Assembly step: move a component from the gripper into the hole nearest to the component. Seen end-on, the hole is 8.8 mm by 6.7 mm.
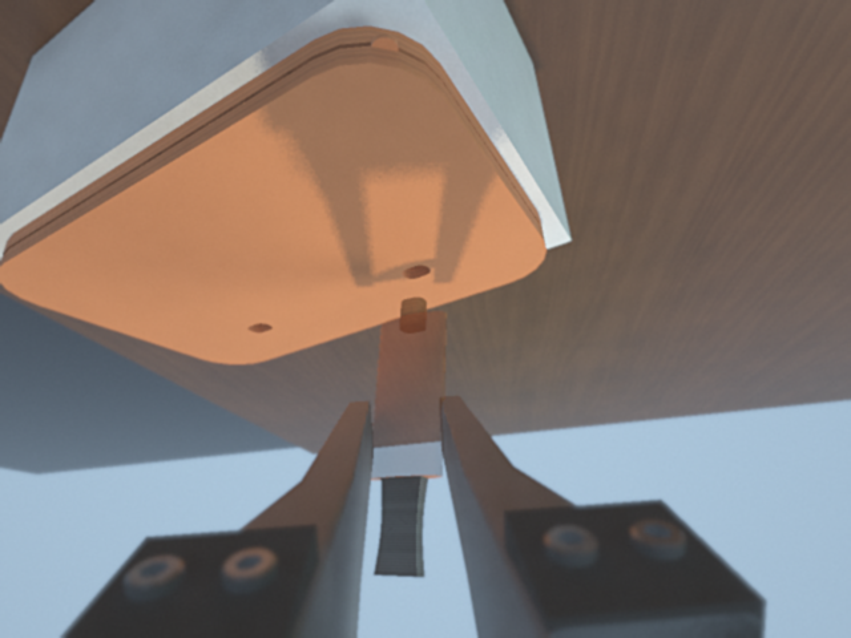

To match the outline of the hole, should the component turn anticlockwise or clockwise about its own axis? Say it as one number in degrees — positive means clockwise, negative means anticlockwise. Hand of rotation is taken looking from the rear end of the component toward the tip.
-2
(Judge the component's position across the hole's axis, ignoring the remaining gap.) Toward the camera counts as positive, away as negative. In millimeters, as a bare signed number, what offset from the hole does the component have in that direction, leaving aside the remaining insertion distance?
2.1
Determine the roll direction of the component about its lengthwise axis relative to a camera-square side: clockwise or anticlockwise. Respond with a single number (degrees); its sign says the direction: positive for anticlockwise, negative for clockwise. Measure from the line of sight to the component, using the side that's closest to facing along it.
31
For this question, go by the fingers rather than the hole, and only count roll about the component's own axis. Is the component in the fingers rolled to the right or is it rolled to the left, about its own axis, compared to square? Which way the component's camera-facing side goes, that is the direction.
Left
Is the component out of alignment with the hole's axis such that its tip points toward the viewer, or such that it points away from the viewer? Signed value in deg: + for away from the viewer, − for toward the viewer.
1
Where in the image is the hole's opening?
(416, 272)
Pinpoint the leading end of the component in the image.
(414, 302)
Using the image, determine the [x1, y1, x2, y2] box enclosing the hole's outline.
[402, 265, 430, 279]
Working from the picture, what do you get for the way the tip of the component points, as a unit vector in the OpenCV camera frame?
[0.04, -0.90, 0.44]
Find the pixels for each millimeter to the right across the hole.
3.3
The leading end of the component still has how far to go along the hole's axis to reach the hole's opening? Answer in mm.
11.3 mm
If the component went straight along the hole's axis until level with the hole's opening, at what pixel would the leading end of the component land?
(412, 268)
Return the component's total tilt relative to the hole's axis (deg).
6 degrees
